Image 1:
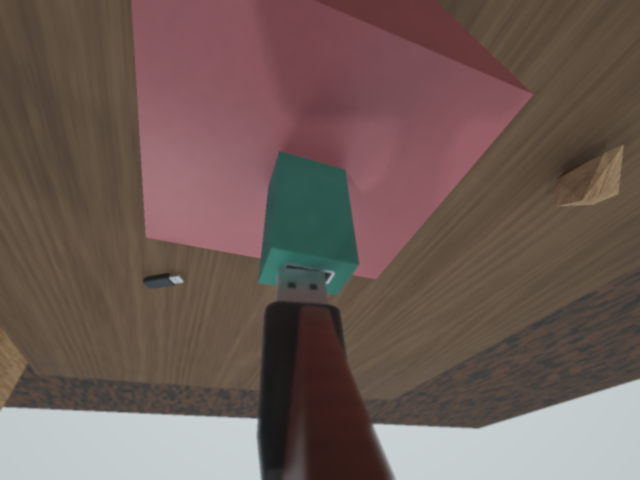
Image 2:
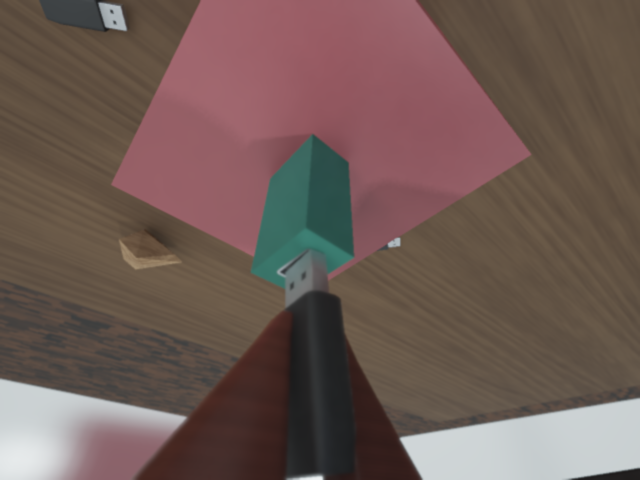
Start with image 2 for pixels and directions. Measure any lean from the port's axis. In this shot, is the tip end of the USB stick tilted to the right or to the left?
It's tilted to the left.
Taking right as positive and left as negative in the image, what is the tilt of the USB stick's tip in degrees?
-6°
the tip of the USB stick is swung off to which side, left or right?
left
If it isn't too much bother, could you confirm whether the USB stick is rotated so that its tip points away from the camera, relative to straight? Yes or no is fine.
No
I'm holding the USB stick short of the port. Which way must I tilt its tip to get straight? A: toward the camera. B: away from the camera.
B
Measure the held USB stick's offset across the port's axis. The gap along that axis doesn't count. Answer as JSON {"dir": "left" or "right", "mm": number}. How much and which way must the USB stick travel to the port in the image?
{"dir": "left", "mm": 1}
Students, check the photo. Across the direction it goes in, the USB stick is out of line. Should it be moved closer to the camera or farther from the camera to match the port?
Farther
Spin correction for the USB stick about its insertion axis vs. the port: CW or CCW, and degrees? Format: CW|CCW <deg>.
CW 7
